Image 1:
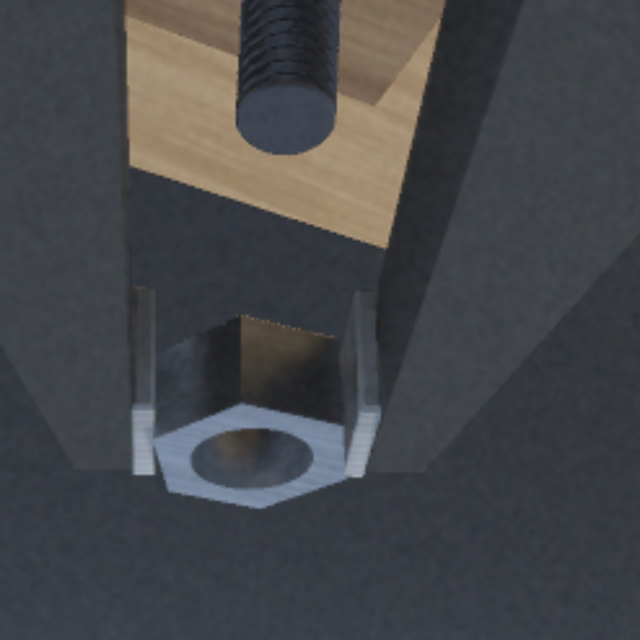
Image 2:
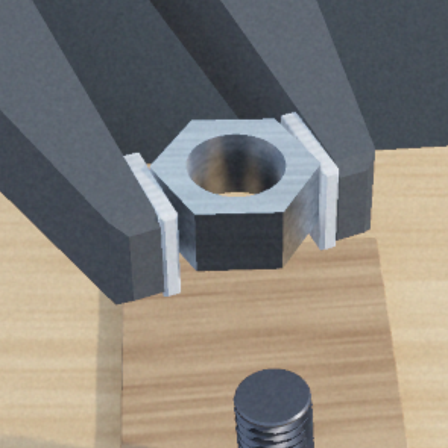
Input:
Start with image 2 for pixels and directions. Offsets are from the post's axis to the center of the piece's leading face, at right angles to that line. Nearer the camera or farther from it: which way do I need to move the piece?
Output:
Nearer the camera.

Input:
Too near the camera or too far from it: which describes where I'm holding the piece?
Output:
Too far from it.

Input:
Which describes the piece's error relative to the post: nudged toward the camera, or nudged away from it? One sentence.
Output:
It's nudged away from the camera.

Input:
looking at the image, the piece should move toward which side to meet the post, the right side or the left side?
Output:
the right side

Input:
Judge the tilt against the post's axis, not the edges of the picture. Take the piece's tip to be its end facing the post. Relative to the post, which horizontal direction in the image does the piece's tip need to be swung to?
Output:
Right

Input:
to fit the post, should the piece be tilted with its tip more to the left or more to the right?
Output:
right

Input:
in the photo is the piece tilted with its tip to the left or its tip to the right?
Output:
left
